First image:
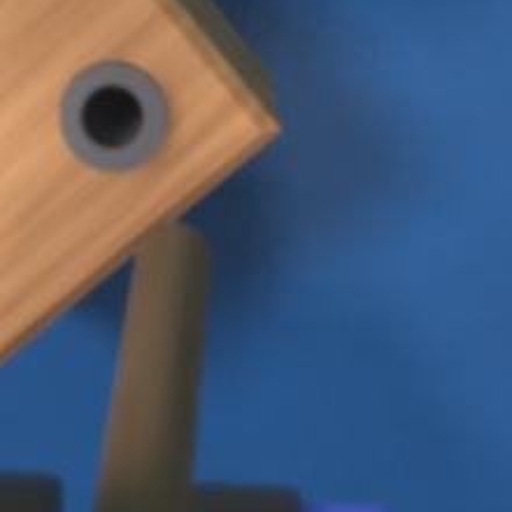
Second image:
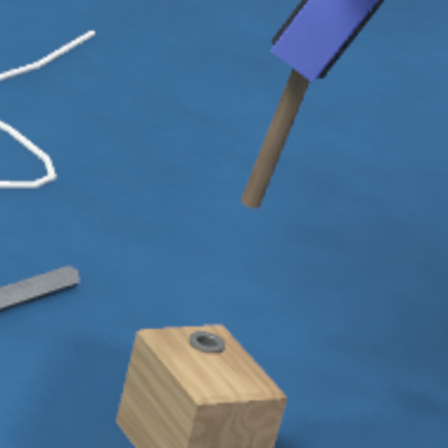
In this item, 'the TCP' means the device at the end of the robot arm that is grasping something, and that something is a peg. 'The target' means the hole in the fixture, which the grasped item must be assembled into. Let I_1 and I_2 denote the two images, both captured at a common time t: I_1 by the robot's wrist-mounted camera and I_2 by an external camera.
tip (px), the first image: (174,257)
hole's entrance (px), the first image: (113,118)
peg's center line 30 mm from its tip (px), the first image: (149,449)
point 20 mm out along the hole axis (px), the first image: (103,166)
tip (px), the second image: (250,202)
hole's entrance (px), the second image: (207,340)
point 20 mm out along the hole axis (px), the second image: (222,280)
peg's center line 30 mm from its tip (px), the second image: (286,111)
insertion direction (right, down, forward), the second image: [-0.14, 0.87, 0.47]
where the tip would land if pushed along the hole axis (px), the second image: (217,333)
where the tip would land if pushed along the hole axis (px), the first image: (177,135)
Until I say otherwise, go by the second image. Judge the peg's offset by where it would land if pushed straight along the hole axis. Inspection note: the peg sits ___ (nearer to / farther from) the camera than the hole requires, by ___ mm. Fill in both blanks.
Farther from, 6 mm
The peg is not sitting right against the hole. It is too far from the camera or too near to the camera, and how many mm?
Too far from the camera, by 6 mm.
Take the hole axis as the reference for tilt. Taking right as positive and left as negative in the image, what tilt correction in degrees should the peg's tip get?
6°
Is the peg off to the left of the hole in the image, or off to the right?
It's off to the right.
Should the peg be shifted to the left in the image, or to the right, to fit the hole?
It should be shifted to the left.
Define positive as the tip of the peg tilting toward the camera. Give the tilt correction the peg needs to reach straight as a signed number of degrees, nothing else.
3
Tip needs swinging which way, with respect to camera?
Toward the camera.
